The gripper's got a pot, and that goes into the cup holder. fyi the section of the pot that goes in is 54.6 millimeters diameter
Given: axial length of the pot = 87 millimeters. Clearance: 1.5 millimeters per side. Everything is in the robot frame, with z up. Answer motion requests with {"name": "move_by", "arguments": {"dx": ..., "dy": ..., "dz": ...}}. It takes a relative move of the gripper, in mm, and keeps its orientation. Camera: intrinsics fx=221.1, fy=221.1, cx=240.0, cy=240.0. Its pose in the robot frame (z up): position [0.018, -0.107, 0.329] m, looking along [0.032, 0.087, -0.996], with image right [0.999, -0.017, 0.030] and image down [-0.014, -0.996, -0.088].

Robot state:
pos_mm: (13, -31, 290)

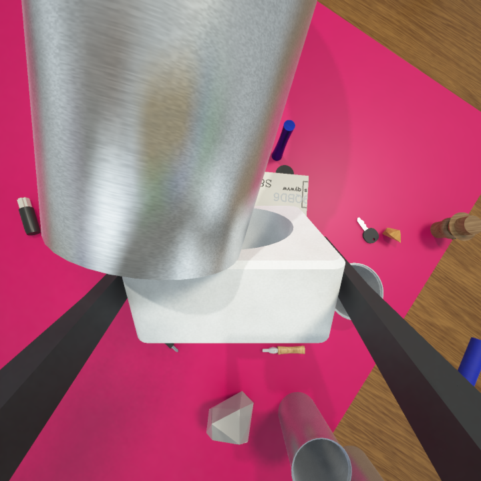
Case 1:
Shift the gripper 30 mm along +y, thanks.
{"name": "move_by", "arguments": {"dx": 0, "dy": 30, "dz": 0}}
